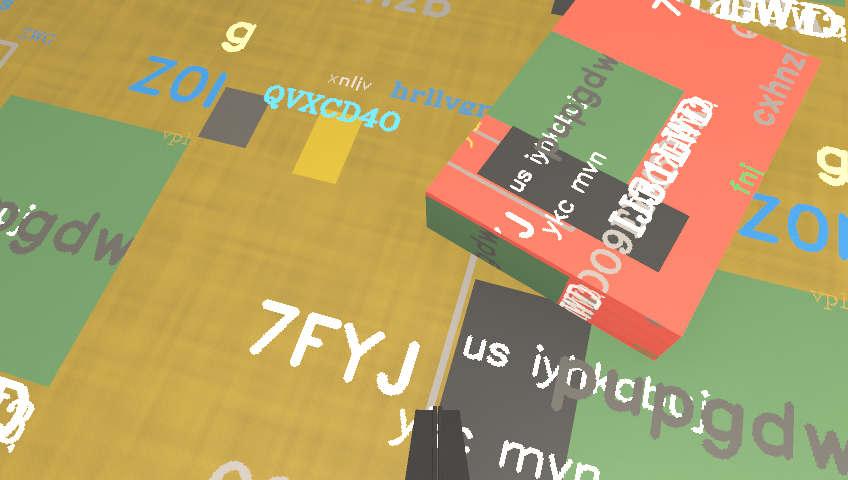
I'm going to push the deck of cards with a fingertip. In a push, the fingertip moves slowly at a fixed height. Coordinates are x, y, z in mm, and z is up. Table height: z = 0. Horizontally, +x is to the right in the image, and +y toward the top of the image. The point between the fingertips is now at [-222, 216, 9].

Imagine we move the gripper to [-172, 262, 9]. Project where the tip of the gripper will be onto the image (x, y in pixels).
[649, 221]

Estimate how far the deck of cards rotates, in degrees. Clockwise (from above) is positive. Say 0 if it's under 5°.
-17

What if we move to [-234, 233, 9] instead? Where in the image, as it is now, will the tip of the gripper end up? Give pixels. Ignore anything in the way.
[380, 347]

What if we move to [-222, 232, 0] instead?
[436, 363]

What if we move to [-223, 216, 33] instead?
[430, 399]
